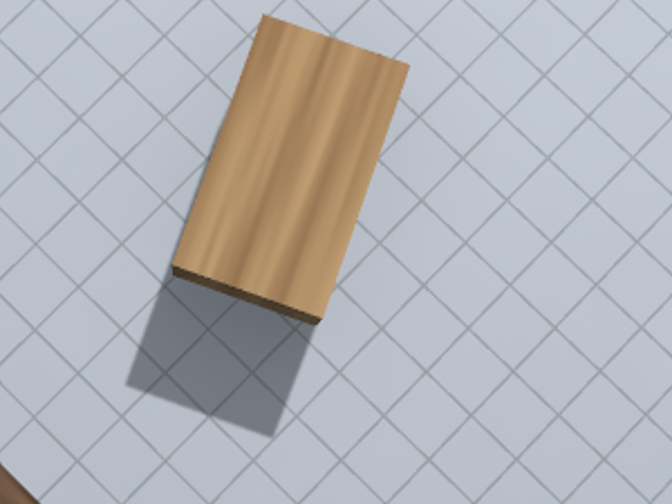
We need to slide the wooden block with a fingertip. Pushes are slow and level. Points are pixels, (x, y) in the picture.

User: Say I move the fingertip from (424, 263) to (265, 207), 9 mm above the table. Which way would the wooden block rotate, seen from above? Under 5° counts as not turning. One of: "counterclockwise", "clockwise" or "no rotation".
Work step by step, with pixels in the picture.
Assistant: In the picture, it goes mostly left.
The center of mass is at (289, 171).
The push's line passes below the center of mass.
Pushing left, below the center of mass, turns it clockwise.
Answer: clockwise
